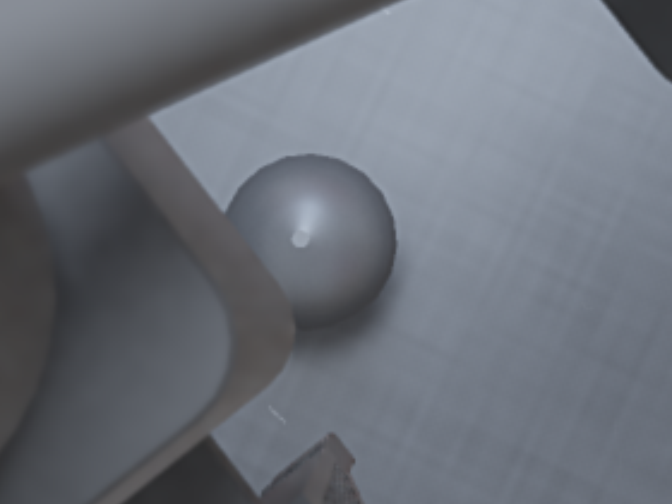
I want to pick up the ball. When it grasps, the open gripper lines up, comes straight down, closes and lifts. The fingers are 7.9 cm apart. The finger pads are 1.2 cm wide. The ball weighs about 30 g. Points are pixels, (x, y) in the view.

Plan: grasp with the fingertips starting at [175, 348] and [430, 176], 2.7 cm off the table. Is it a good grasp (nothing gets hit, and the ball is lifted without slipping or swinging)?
Yes.
